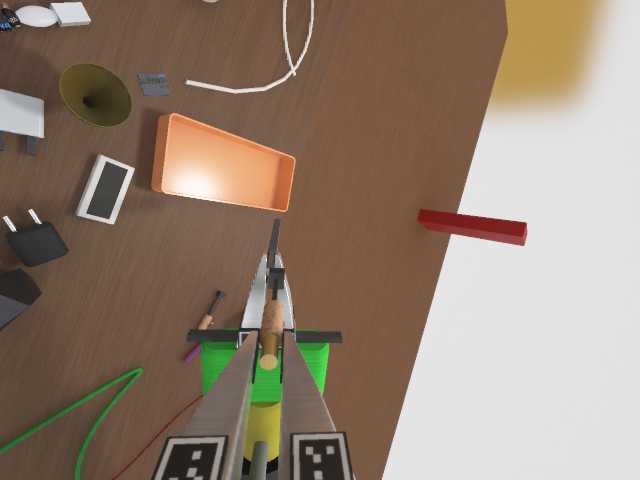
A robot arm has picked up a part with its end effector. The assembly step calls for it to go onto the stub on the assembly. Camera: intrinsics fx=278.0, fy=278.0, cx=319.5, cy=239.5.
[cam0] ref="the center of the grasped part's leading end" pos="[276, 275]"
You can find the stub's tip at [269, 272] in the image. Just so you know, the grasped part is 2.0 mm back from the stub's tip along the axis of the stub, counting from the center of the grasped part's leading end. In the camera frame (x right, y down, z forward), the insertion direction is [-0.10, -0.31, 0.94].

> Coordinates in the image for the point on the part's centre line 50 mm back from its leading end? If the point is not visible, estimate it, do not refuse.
[272, 316]
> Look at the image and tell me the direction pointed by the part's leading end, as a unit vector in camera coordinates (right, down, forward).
[-0.10, -0.36, 0.93]
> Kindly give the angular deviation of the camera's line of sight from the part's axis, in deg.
28 degrees
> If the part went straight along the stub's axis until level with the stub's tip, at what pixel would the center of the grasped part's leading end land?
[276, 274]
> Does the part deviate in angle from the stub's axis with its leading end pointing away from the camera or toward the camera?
Toward
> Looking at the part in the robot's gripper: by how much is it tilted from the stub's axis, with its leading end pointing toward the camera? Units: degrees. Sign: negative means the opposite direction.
3
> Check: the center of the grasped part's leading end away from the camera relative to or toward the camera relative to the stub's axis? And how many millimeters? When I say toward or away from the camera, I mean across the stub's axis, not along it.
Away, 0.7 mm
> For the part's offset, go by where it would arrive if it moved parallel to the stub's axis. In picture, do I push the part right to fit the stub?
No
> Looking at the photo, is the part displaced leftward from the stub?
No
